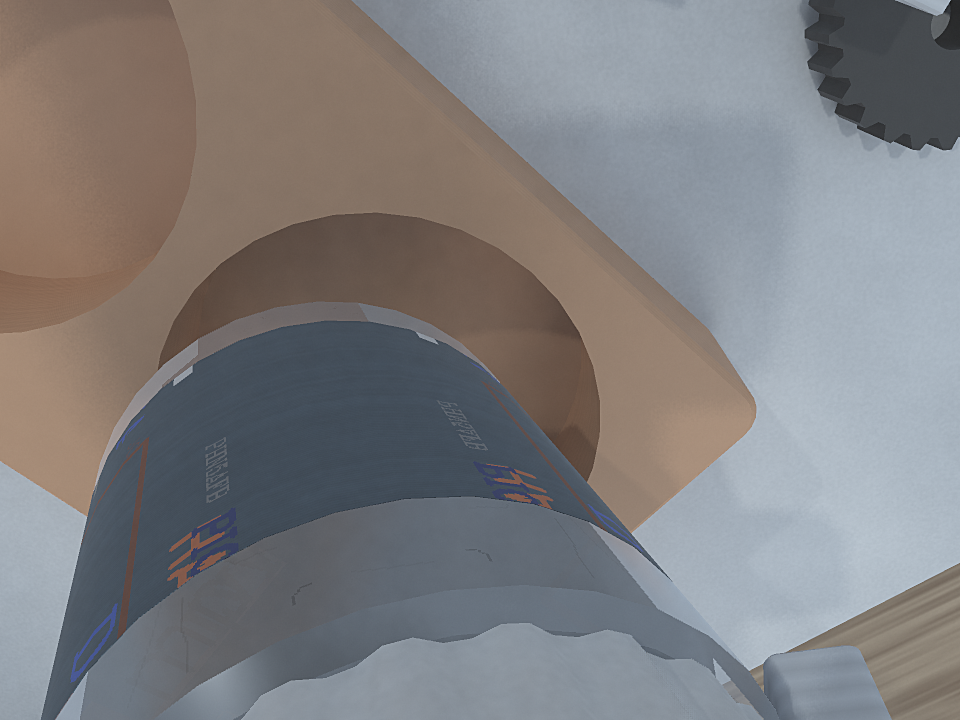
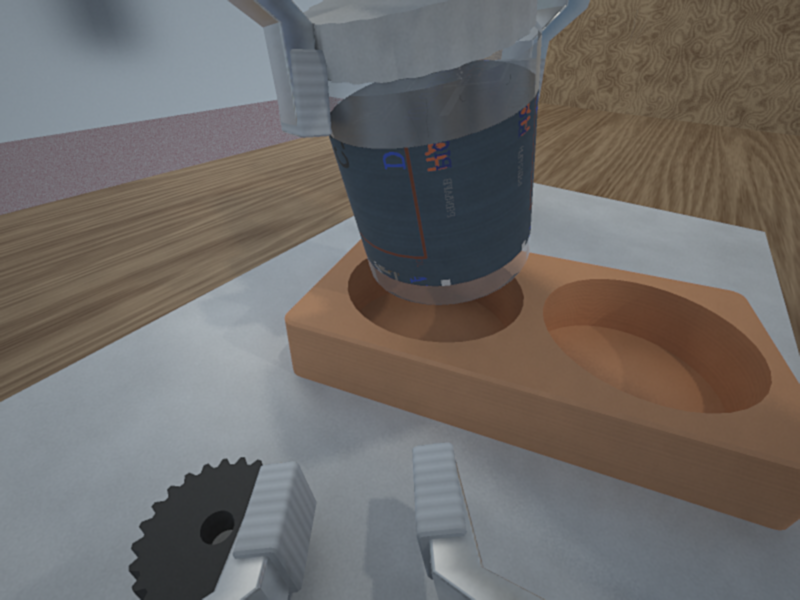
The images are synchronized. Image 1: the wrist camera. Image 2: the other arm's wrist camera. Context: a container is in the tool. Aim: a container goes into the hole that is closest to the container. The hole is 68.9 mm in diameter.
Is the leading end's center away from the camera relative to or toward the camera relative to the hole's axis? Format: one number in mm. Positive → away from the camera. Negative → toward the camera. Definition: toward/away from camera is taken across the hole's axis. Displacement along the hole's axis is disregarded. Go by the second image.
+9.3
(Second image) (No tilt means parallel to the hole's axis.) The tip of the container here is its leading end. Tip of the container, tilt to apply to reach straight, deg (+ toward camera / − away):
12°
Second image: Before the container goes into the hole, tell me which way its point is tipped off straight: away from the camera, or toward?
Away
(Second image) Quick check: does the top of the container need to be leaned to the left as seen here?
No.
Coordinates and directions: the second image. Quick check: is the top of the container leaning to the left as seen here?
Yes.
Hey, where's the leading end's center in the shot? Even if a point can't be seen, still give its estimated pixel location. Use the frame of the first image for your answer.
(323, 501)
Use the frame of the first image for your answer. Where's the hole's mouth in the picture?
(379, 429)
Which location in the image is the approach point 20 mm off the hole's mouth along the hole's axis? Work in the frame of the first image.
(366, 501)
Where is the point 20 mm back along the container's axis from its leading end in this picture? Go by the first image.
(343, 575)
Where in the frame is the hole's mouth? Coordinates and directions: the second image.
(434, 284)
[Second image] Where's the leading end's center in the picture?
(447, 251)
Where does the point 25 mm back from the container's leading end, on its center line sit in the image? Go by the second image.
(439, 196)
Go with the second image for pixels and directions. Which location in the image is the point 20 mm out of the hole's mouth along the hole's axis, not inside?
(439, 239)
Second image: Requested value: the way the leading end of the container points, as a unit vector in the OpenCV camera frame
[0.20, 0.69, 0.70]
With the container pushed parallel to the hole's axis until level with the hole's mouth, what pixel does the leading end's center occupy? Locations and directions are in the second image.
(444, 273)
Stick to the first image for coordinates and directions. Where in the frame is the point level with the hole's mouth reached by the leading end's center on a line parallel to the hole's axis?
(333, 464)
